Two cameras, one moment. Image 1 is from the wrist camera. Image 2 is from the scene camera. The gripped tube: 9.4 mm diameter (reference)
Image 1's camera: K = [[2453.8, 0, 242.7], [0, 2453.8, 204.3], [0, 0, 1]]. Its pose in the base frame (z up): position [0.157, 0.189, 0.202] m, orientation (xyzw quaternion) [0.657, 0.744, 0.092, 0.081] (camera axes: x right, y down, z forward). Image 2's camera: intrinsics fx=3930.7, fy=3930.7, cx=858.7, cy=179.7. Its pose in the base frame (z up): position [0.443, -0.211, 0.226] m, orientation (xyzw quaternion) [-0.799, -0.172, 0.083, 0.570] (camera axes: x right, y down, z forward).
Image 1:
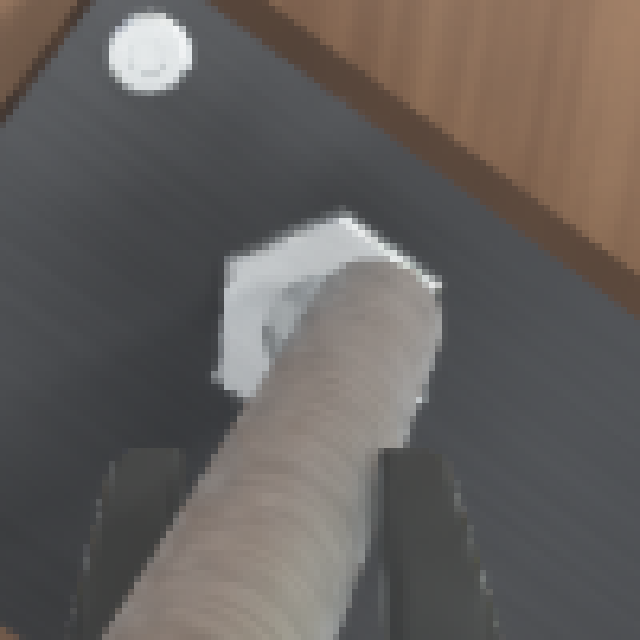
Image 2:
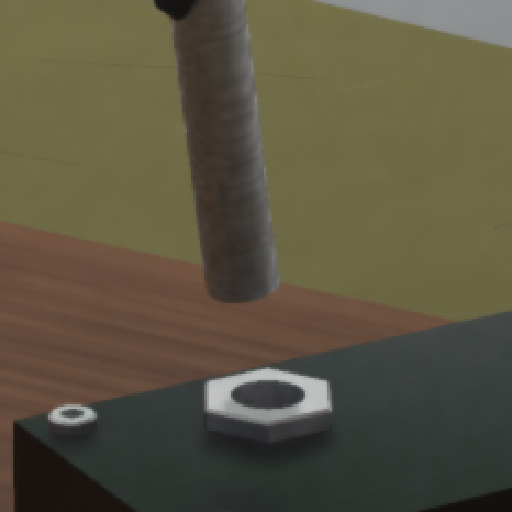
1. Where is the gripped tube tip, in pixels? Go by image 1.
x=374, y=324

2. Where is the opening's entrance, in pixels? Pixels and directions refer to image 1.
x=327, y=334

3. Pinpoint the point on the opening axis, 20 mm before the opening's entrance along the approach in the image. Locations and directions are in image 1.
x=337, y=422

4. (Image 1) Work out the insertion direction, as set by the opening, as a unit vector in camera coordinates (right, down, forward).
[0.00, -0.24, 0.97]

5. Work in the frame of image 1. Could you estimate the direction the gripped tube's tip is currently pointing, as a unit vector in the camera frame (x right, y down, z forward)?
[0.16, -0.18, 0.97]

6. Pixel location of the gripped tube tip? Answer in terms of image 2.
x=242, y=285

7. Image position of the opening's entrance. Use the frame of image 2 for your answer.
x=268, y=394

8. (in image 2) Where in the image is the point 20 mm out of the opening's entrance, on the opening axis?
x=270, y=250

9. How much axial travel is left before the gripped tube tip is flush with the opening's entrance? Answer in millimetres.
13.4 mm

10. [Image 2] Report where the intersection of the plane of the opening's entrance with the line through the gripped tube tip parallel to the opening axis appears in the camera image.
x=241, y=381

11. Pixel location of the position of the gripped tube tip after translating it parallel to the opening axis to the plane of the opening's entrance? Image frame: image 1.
x=365, y=272

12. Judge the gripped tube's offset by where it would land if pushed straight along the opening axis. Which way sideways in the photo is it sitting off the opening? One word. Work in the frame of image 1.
right

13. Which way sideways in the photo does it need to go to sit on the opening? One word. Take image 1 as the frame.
left

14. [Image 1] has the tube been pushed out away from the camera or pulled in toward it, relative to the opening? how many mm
pulled in toward the camera, 4.4 mm

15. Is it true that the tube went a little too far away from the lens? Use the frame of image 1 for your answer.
No

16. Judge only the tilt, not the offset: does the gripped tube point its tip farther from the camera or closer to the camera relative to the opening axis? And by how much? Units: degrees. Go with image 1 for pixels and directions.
farther, 5°

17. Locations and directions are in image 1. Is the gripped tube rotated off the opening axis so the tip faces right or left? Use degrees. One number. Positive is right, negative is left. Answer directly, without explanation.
9

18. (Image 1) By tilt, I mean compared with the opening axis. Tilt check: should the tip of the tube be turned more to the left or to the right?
left

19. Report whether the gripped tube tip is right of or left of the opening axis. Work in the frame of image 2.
left

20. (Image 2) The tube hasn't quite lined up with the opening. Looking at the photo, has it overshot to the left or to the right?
It has overshot to the left.

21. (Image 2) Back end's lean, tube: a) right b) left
b

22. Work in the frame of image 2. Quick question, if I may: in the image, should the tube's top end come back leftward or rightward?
It should come back 7° rightward.
